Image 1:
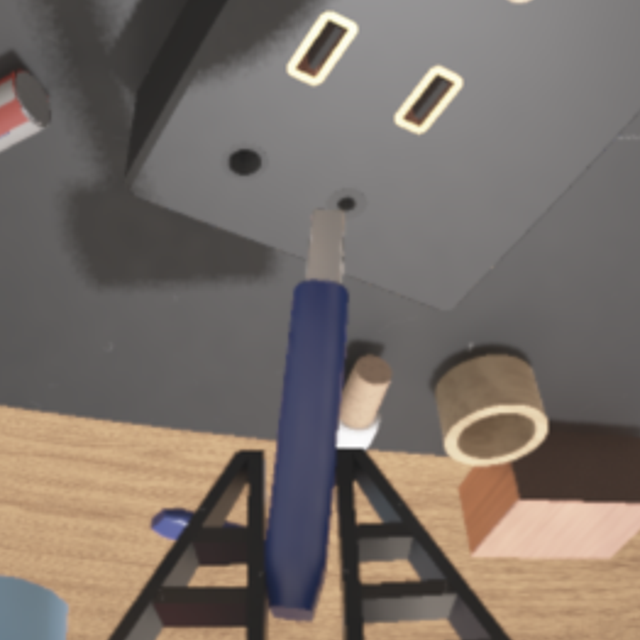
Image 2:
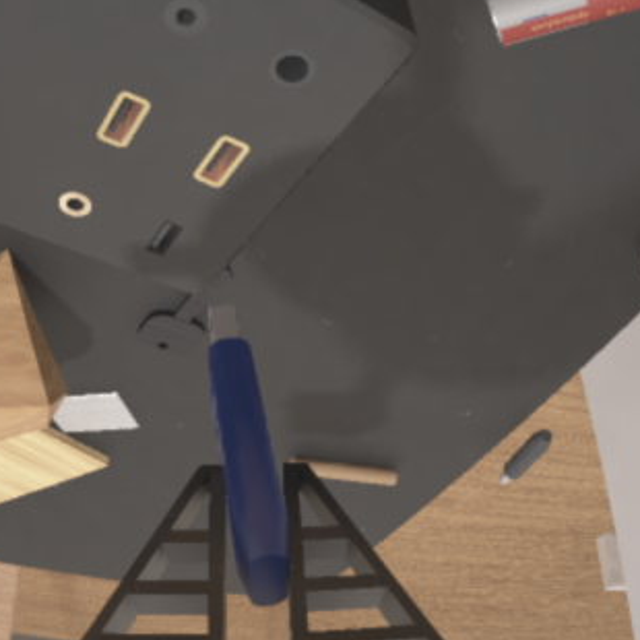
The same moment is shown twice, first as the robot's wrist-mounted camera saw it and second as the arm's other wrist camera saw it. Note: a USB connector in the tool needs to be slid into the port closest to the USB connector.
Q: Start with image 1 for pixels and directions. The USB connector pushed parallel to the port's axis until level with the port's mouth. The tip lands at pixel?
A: (306, 56)
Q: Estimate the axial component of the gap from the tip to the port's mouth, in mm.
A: 46.8 mm
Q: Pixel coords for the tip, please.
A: (329, 232)
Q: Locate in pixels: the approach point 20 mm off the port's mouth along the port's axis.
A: (331, 112)
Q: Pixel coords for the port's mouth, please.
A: (321, 49)
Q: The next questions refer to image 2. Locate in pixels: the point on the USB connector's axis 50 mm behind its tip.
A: (265, 565)
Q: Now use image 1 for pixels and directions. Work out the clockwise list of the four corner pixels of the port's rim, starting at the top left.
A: (328, 17), (350, 28), (315, 79), (293, 69)
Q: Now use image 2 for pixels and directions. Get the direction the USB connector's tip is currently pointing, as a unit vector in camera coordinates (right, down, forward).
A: [-0.15, -0.59, 0.79]
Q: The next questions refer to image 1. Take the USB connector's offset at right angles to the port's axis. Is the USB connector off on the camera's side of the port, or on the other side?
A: the other side
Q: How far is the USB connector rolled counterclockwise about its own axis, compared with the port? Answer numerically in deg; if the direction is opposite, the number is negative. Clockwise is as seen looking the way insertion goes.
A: 31
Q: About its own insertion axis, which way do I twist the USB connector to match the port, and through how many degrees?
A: Clockwise, through 31 degrees.
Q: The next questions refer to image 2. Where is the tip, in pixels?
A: (222, 331)
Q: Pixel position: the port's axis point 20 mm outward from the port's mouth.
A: (216, 227)
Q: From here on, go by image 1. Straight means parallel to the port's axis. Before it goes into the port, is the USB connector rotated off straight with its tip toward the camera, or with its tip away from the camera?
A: It's rotated with its tip toward the camera.
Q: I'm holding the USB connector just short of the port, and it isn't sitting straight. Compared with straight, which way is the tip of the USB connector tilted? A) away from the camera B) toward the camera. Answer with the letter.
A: B
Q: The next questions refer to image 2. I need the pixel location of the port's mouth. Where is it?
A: (221, 162)
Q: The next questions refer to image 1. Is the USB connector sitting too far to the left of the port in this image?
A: Yes
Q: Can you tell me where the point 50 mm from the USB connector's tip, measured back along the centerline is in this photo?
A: (294, 593)
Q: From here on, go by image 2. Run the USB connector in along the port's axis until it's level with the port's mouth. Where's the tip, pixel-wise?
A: (232, 157)
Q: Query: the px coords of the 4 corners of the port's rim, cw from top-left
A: (225, 139), (244, 148), (217, 183), (198, 175)
